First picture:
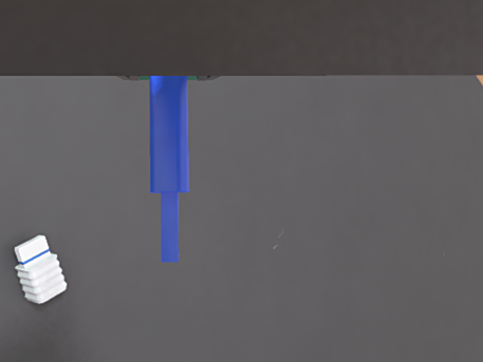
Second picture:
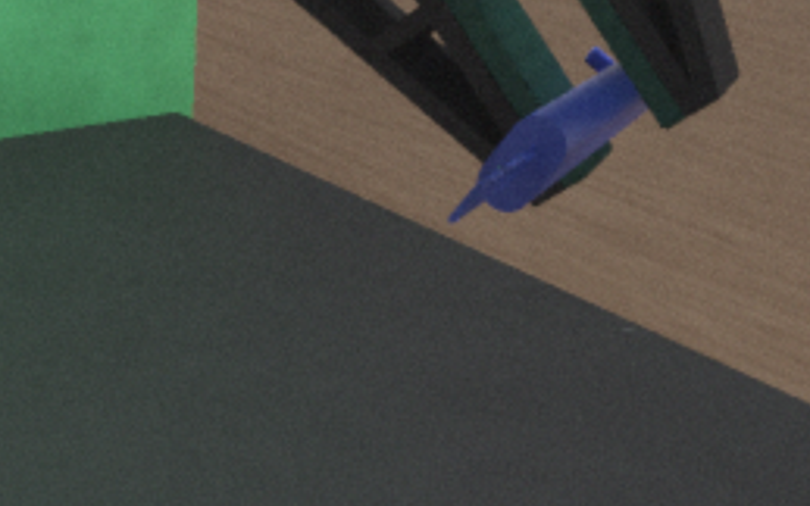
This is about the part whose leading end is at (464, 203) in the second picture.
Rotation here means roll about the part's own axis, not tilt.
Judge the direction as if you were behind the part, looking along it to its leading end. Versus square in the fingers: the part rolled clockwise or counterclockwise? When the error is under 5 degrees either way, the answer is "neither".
Clockwise
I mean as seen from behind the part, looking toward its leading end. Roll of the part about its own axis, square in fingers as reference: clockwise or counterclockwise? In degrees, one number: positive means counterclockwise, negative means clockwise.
-18
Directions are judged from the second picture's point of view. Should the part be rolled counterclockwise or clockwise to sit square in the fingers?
Clockwise
